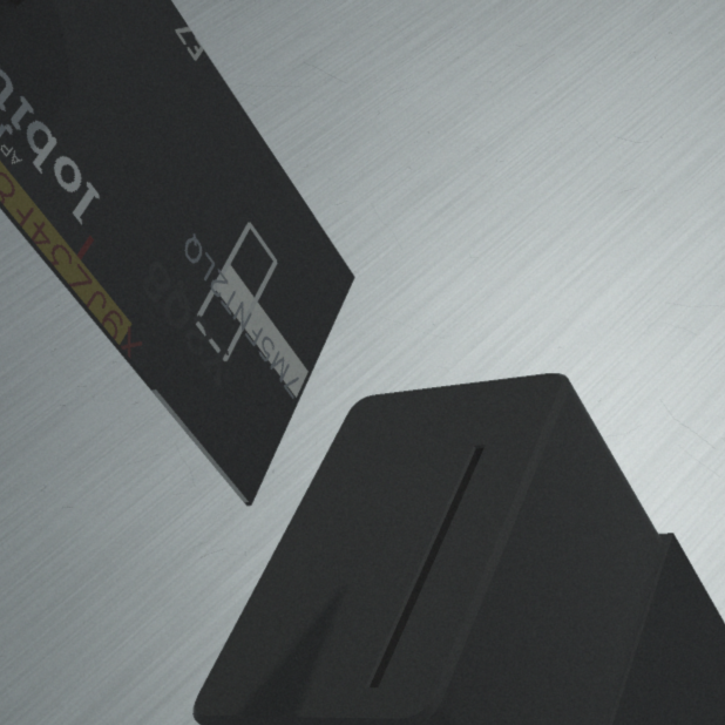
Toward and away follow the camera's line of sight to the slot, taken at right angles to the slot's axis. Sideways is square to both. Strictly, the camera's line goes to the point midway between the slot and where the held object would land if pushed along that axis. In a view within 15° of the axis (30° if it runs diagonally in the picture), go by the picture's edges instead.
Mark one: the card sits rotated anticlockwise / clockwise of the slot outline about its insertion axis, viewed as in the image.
anticlockwise
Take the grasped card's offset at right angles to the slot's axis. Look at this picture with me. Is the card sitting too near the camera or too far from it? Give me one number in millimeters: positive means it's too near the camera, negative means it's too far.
-2.7 mm
